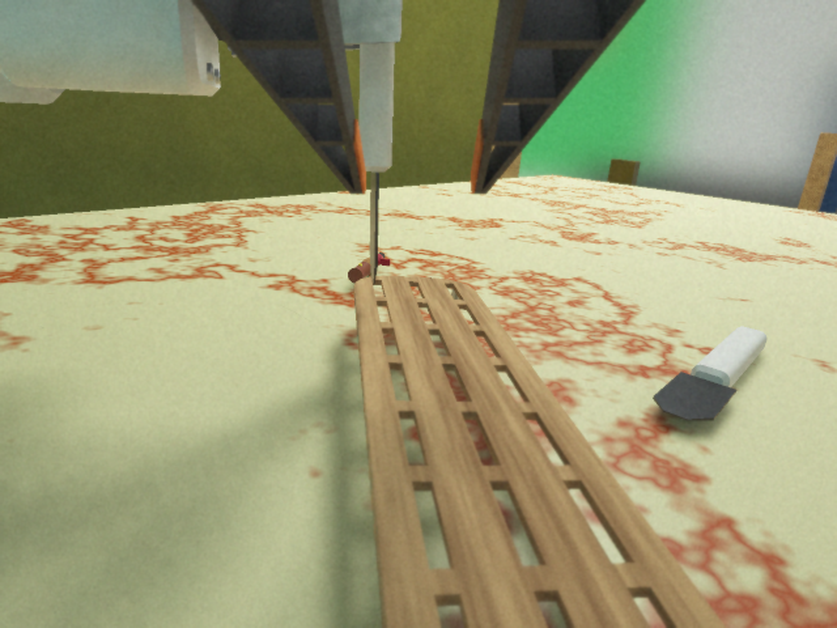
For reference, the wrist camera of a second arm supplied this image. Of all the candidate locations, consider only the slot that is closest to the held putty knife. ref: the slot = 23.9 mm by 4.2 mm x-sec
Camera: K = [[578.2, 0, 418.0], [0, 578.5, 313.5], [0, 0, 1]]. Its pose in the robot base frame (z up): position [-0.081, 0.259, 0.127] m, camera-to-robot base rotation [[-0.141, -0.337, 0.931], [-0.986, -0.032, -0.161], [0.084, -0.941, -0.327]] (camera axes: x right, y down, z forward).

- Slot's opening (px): (383, 310)
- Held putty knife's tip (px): (373, 280)
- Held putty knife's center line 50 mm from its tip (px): (375, 140)
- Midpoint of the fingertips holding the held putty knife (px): (393, 22)
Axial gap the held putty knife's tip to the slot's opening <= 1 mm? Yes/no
No
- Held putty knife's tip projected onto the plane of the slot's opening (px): (371, 307)
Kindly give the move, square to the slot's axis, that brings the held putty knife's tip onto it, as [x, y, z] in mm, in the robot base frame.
[-3.1, -4.4, 0.0]
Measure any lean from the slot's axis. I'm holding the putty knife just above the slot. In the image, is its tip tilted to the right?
Yes
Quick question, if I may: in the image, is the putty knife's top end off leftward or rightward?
It is off 2° leftward.
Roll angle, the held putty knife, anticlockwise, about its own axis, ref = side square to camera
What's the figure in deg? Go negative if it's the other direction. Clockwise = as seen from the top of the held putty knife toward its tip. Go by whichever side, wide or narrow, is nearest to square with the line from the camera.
5
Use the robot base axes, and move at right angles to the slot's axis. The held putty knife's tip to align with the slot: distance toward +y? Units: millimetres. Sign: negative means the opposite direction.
-4.4
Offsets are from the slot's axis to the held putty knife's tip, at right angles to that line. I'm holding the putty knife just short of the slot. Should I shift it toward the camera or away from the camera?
I should shift it toward the camera.
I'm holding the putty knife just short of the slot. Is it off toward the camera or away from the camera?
It's off away from the camera.
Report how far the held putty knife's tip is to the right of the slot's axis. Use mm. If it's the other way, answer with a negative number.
-4.7
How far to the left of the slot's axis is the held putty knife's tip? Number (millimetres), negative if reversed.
4.7
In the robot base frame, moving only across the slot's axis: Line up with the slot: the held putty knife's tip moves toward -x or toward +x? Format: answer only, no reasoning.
-x
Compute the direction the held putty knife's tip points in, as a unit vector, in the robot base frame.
[0.00, -0.04, -1.00]
